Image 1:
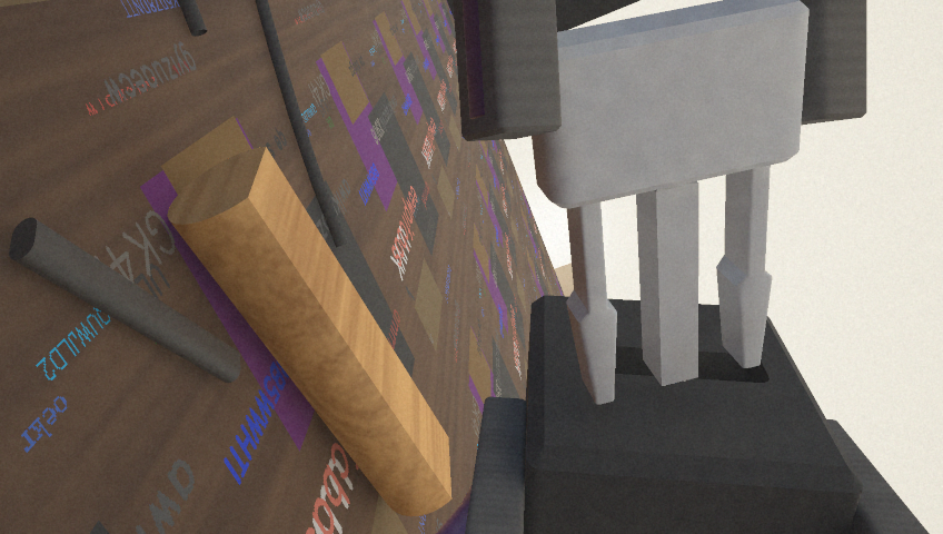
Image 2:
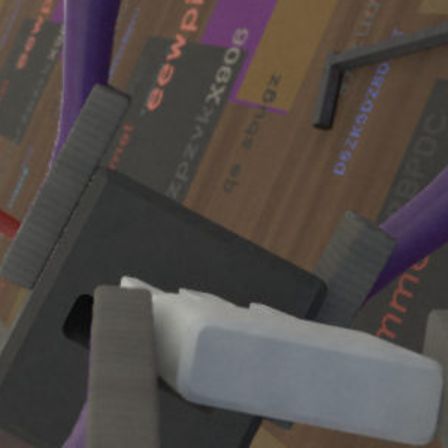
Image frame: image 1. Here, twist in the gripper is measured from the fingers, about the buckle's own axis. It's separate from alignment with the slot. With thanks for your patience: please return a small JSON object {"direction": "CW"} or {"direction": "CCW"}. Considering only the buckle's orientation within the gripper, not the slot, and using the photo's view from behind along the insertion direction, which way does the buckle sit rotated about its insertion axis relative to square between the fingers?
{"direction": "CW"}
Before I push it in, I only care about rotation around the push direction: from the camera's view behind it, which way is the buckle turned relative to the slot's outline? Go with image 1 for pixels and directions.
Counterclockwise
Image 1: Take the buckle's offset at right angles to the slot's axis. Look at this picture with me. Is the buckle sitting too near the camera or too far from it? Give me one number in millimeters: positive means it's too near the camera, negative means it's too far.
+9.6 mm
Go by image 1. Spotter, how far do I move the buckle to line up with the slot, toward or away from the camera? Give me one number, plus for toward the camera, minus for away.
-9.6 mm
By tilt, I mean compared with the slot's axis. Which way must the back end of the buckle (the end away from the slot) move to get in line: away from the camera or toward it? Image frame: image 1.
Away from the camera
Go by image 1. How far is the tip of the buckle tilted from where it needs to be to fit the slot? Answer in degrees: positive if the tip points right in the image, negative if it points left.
+8°
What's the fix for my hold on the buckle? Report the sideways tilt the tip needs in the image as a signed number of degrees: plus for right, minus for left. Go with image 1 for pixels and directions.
-8°
